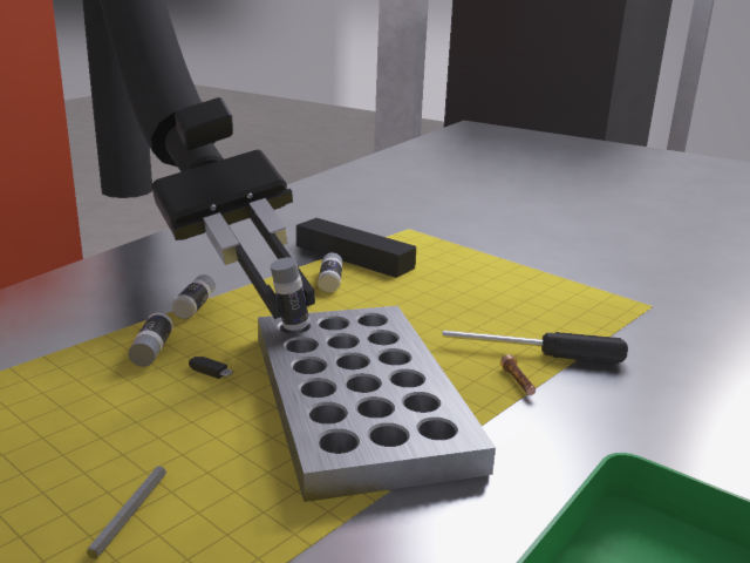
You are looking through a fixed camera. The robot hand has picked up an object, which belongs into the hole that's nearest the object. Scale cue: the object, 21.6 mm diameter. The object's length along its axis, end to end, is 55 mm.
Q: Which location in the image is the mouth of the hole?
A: (294, 326)
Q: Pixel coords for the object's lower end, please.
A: (297, 324)
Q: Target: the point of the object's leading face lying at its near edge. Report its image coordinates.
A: (297, 330)
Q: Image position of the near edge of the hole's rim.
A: (294, 332)
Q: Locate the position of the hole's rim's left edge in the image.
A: (279, 326)
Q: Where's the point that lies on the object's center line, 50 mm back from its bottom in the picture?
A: (284, 269)
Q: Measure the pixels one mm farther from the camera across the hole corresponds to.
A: 0.6
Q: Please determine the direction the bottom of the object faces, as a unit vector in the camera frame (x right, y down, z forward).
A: [0.15, 0.87, 0.47]
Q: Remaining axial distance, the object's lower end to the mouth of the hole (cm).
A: 0.42 cm
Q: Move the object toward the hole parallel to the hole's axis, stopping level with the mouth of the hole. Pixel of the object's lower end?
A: (297, 329)
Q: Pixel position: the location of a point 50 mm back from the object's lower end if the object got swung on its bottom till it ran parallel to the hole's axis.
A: (296, 266)
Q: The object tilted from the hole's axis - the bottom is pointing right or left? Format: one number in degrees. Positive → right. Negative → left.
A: +11
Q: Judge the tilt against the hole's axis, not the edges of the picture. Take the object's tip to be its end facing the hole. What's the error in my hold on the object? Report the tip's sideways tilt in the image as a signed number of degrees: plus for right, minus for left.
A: 11°
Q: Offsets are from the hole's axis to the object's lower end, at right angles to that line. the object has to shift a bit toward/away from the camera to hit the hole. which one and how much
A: away, 5.6 mm
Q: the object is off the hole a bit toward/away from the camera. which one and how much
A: toward, 5.6 mm
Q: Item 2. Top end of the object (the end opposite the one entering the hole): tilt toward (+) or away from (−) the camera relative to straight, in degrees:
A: 4°
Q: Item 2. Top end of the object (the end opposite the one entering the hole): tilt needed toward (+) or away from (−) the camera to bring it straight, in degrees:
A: -4°
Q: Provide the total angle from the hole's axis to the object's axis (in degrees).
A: 12 degrees
